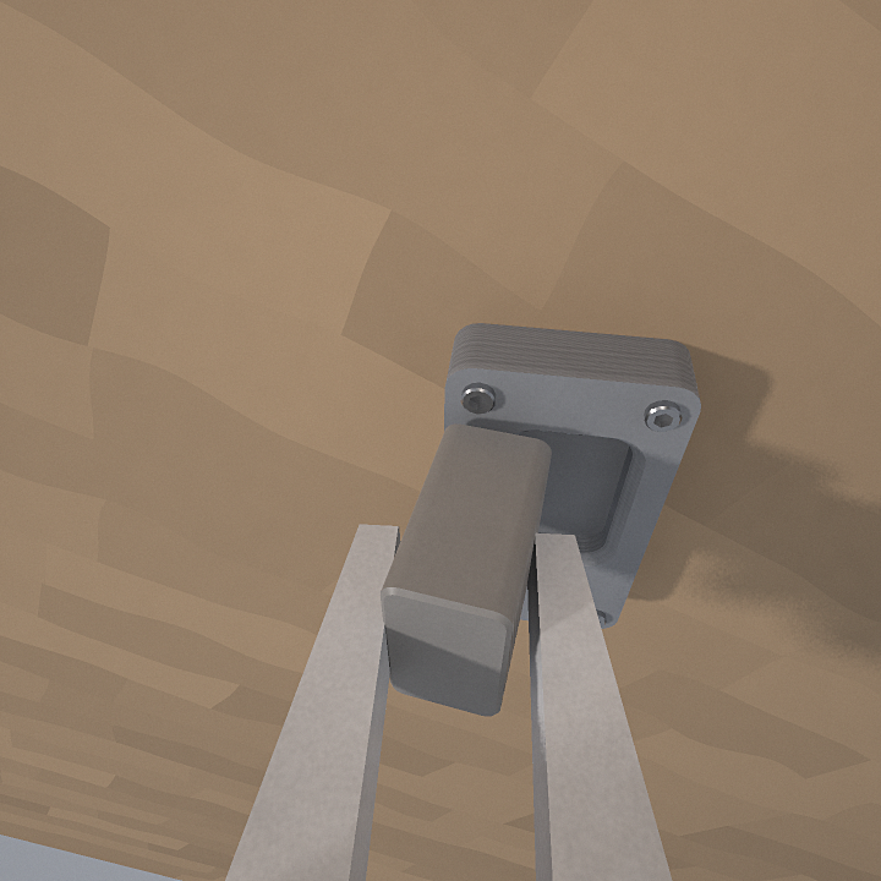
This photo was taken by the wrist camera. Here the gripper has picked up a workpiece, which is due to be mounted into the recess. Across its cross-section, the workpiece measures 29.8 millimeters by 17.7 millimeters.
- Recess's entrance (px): x=560, y=505
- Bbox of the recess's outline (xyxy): [497, 436, 638, 563]
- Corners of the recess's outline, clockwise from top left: x=511, y=436, x=638, y=449, x=601, y=563, x=497, y=551
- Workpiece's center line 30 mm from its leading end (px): x=449, y=640
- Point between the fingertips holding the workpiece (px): x=465, y=548
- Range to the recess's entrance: 12.5 cm
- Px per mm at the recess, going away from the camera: 3.5
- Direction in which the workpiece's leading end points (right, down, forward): [0.27, -0.67, 0.69]
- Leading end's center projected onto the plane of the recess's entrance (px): x=495, y=475

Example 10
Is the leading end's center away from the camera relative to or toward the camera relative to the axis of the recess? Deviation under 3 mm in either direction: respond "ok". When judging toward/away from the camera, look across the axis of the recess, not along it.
Toward

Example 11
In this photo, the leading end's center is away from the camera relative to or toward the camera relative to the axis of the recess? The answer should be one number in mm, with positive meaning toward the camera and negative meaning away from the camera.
7.1

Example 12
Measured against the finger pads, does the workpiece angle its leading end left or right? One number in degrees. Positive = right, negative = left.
12.0

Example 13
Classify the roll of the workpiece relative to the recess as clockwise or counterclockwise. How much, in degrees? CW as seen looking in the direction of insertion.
Counterclockwise, 0.6°

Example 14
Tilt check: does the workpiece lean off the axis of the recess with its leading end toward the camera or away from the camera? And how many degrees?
Away, 1.4°

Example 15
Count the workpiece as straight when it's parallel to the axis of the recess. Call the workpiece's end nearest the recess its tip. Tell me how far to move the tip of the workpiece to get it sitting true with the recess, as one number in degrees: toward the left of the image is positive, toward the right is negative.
7.9°

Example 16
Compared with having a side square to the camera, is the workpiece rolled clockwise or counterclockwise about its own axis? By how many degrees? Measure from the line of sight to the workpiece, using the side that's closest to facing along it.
Counterclockwise, 7.5°
